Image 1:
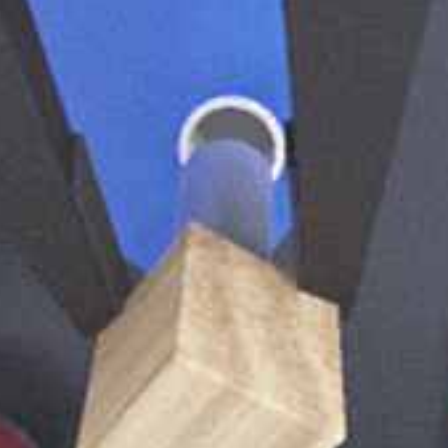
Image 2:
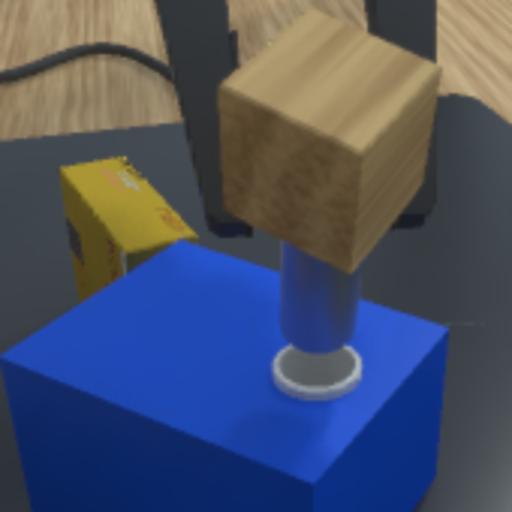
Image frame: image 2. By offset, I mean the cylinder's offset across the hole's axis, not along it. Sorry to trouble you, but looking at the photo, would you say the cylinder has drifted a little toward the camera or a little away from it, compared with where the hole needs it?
toward

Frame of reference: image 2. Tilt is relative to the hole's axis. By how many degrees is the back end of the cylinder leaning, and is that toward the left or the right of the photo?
2.1°, toward the right.

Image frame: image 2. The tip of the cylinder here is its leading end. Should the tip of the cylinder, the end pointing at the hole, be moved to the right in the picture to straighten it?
Yes

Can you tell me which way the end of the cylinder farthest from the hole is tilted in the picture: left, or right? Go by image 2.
Right

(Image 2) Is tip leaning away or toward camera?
away

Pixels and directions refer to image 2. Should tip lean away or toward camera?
toward
